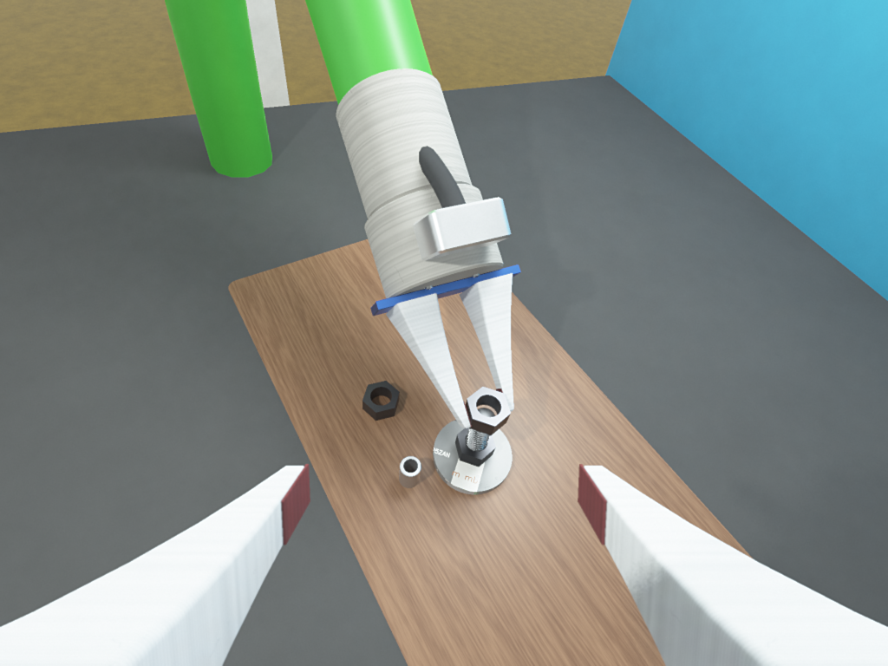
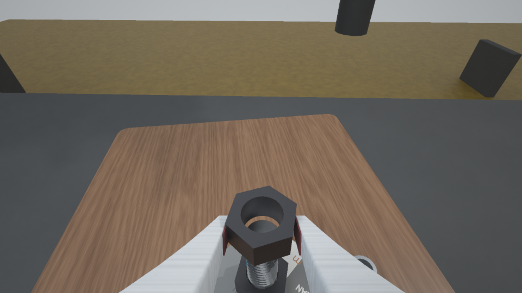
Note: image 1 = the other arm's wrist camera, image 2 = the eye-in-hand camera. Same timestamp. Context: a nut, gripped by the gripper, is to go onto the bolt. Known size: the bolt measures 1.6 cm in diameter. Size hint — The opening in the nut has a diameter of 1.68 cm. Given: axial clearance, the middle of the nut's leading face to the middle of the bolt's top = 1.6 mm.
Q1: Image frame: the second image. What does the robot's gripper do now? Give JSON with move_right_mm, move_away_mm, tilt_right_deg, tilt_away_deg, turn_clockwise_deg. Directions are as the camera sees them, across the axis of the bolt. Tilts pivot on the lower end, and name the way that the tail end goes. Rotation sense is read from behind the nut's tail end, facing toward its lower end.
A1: {"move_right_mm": 0.0, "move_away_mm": 0.0, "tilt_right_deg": 0, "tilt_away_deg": 0, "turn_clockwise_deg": 0}
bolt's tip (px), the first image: [484, 417]
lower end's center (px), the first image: [485, 416]
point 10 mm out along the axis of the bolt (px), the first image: [487, 409]
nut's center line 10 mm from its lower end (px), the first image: [487, 408]
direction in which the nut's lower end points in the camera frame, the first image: [-0.11, 0.62, 0.78]
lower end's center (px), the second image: [262, 232]
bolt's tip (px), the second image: [262, 234]
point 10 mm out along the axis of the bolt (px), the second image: [262, 221]
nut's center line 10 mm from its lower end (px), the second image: [262, 218]
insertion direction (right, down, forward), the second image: [0.00, 0.77, 0.64]
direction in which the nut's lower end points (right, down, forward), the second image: [0.00, 0.77, 0.64]
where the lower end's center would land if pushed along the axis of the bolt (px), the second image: [262, 234]
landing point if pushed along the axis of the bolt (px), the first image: [484, 417]
